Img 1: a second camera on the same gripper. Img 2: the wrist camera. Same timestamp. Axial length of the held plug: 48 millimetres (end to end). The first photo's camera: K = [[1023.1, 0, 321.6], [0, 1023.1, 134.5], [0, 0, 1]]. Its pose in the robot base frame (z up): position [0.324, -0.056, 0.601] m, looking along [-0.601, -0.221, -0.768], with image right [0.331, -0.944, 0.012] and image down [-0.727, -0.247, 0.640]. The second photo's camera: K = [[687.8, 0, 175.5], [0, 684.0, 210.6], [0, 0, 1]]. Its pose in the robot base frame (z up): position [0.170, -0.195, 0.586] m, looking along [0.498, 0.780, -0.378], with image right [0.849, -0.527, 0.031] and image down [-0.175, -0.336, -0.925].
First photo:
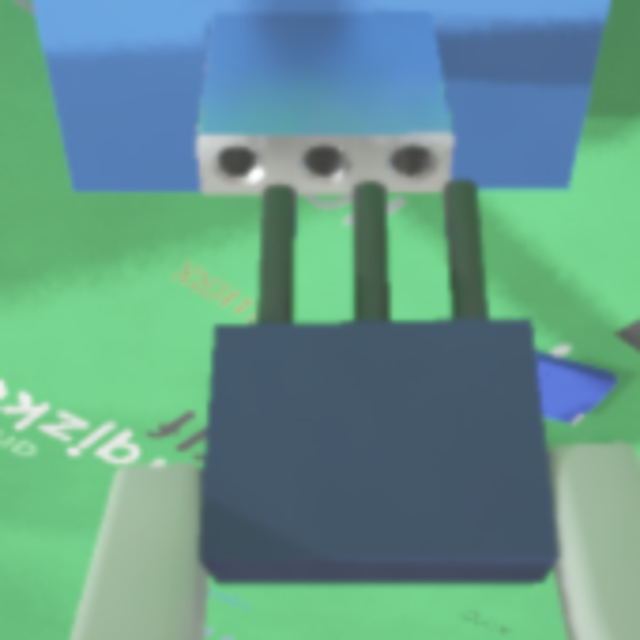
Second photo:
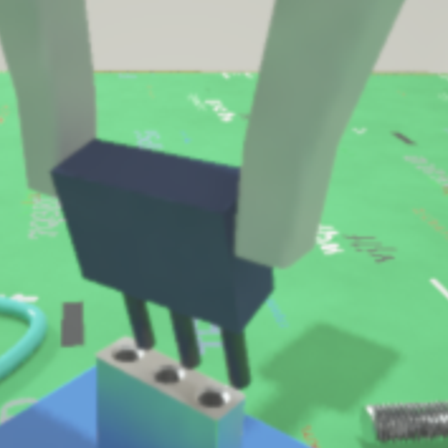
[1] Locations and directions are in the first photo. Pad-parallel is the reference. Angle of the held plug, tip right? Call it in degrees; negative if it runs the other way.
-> 2
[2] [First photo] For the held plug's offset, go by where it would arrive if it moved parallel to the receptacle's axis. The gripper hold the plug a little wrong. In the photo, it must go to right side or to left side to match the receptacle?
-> Left side
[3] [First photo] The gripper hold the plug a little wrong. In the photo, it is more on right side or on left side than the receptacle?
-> Right side
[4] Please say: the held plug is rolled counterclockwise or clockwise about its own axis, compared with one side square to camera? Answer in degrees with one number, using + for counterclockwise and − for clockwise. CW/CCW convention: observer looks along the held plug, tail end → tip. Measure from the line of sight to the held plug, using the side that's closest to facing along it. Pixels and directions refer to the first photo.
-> 1
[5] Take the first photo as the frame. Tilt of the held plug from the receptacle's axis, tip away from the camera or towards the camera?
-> towards
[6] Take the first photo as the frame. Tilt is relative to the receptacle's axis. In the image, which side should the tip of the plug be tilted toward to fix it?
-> Left
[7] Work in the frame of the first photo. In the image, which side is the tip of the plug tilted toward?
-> Right
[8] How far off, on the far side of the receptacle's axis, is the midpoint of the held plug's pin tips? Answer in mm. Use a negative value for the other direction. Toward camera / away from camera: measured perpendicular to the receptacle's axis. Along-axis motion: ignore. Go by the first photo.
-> -0.2
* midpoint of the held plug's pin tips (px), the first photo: [369, 190]
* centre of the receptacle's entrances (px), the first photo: [325, 164]
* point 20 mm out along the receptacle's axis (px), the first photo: [327, 272]
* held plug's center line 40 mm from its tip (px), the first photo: [376, 498]
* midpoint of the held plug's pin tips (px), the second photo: [190, 361]
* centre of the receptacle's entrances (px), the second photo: [167, 374]
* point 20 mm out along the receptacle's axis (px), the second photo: [169, 294]
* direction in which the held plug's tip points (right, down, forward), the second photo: [0.16, 0.82, 0.55]
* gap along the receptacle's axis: 5.7 mm
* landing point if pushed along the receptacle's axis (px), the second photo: [189, 383]
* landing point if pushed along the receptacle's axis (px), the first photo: [367, 161]
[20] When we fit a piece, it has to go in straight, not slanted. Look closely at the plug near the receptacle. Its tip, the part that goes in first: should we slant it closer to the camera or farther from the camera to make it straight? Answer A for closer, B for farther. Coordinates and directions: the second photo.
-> A
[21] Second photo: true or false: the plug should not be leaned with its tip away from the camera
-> true
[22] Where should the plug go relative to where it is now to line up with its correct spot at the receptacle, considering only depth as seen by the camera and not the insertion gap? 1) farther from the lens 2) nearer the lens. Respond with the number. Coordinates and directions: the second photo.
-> 1
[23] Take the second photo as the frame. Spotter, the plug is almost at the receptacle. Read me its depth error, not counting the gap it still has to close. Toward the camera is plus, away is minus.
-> +3.1 mm
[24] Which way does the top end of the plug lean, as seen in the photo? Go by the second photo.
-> Left
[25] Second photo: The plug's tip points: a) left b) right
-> b
